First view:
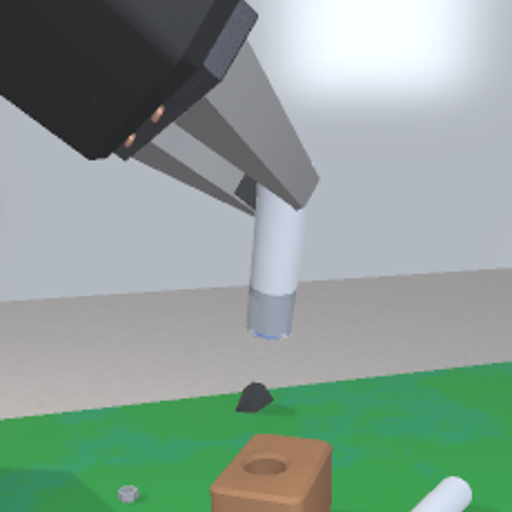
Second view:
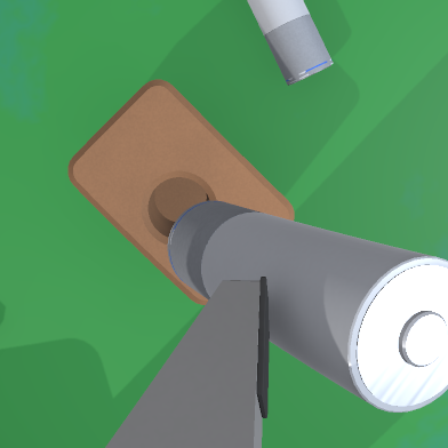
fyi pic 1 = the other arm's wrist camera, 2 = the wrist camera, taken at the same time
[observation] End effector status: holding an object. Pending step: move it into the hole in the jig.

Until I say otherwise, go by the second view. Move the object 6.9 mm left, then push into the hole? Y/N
No. Tilt the object's rear end 18° left, pivoting on its tip. Then make that move, and guide it straight in.
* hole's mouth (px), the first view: [266, 463]
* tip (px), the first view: [268, 328]
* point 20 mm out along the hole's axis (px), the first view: [264, 424]
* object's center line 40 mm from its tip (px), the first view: [279, 233]
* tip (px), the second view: [211, 245]
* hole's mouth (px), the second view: [179, 209]
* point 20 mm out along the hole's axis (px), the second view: [178, 217]
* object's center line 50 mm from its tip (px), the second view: [347, 307]
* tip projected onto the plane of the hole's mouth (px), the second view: [202, 210]
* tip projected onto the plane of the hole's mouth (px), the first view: [272, 470]
